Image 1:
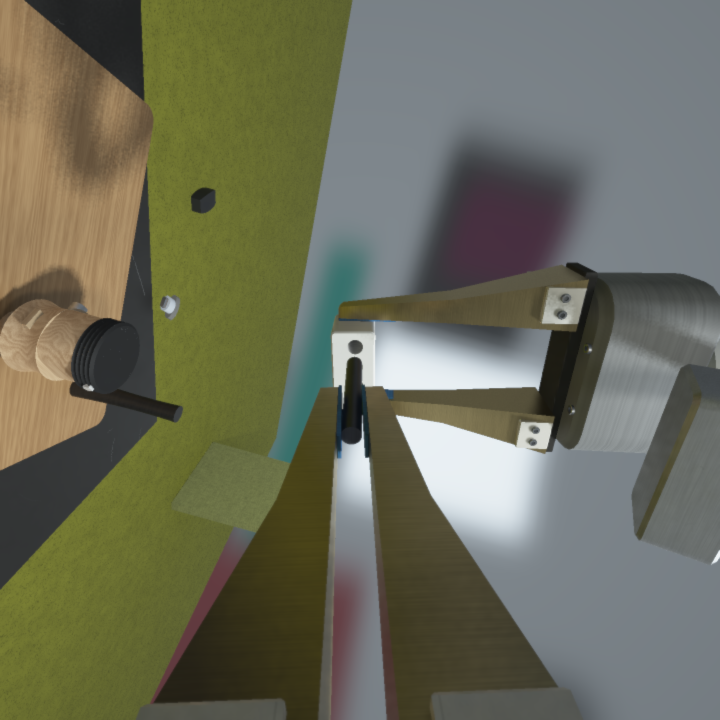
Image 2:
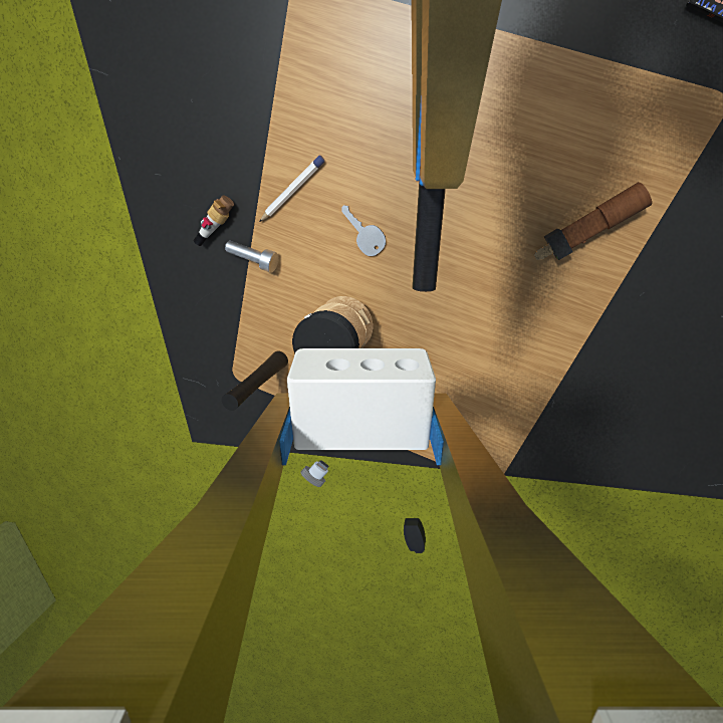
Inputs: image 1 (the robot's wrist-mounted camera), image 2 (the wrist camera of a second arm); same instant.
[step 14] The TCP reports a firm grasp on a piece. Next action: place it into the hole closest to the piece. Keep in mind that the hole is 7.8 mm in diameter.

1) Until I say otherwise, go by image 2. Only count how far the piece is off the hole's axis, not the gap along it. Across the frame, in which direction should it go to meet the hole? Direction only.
left
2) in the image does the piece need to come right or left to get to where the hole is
left
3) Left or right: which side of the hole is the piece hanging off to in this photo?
right
